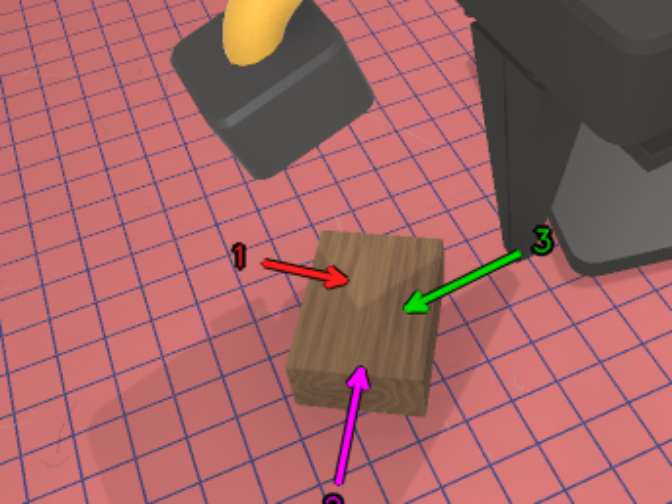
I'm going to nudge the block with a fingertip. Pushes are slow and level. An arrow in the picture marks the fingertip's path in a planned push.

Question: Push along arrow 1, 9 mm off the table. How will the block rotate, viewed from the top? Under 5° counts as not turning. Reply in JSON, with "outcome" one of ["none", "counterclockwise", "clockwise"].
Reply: {"outcome": "clockwise"}
